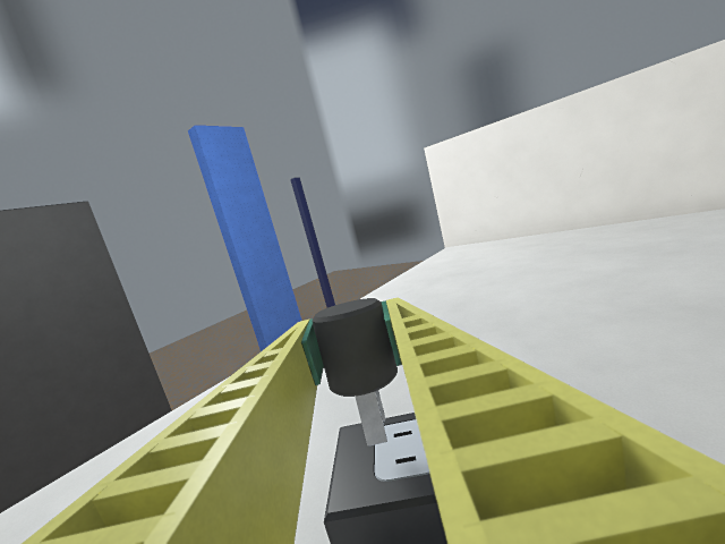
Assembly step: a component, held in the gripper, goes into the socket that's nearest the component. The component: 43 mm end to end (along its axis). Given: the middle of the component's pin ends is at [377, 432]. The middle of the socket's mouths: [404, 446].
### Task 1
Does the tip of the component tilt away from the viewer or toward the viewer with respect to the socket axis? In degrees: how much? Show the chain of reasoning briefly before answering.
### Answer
If it were straight, the component would be seen about 54° from end-on
It's seen about 61° from end-on
Its upper end leans 61 - 54 = 7° away from the viewer, so its tip points toward the viewer
=> Toward, 7°
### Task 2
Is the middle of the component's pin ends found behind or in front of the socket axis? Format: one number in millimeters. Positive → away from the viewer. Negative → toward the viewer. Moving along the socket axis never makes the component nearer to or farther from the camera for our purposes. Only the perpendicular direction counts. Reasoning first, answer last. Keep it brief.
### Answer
Tip at [377, 432], socket at [404, 446]
Gap along the axis ≈ 11.9 mm
Pushed straight in, it lands at [385, 462]
Its miss has a component of 10.7 px toward the viewer
Scale that way ≈ 2.13 px/mm
Offset = 10.7 / 2.13 = 5.0 mm
=> -5.0
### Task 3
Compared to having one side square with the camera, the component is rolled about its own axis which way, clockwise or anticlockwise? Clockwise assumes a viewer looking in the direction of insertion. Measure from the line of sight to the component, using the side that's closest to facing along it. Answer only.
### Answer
Clockwise
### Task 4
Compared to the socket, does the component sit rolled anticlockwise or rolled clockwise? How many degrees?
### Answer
Anticlockwise, 3°
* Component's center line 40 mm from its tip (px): [348, 314]
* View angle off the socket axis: 51°
